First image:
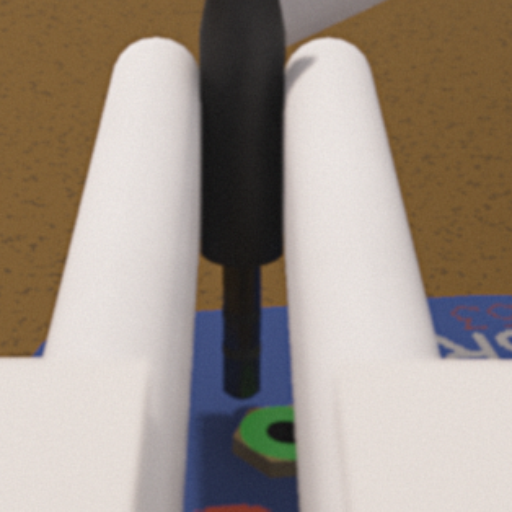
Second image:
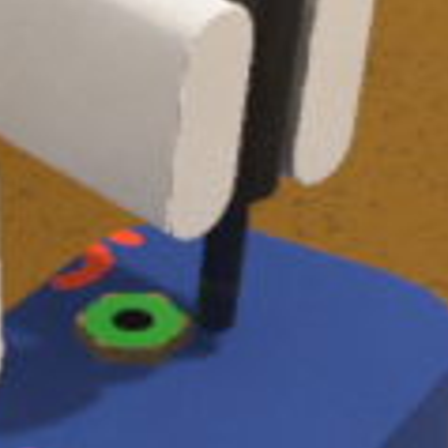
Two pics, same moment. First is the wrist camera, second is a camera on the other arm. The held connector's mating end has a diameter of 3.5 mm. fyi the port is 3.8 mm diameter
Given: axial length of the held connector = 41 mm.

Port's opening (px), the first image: (287, 432)
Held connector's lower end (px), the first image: (241, 393)
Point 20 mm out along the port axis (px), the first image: (302, 226)
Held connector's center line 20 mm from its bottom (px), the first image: (242, 187)
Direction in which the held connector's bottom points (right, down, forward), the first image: [0.00, 0.95, 0.30]
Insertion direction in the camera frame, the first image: [-0.05, 0.93, 0.36]
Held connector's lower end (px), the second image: (213, 325)
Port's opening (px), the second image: (132, 320)
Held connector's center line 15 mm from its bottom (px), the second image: (234, 170)
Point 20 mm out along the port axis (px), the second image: (136, 109)
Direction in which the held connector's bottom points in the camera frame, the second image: [-0.13, 0.87, 0.47]
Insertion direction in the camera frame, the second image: [-0.05, 0.88, 0.48]
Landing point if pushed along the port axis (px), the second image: (213, 327)
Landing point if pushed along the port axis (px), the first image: (241, 395)
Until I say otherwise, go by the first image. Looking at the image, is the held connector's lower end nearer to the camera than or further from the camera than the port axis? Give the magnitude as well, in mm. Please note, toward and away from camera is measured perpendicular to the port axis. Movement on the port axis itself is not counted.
Further, 5.4 mm
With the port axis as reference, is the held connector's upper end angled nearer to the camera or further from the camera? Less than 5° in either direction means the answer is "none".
none
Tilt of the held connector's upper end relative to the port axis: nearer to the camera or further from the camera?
Further
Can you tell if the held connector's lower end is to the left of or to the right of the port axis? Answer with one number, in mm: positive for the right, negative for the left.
-4.3
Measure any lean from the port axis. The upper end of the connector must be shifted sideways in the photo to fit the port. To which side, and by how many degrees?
Right, 3°
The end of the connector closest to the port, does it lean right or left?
It leans right.
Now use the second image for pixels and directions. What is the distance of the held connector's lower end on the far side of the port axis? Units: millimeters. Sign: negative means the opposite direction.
-0.8
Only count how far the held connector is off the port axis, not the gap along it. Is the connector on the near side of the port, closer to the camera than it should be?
Yes
